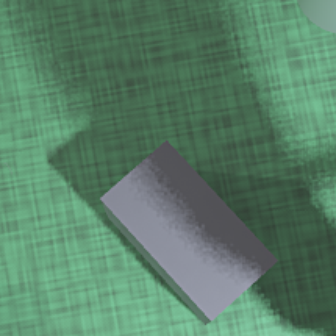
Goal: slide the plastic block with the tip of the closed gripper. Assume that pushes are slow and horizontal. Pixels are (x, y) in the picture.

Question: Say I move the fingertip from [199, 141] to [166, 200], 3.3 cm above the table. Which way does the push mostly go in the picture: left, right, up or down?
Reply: down

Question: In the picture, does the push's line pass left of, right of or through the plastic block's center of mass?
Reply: Left of it

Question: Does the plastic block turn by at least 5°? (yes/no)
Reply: yes
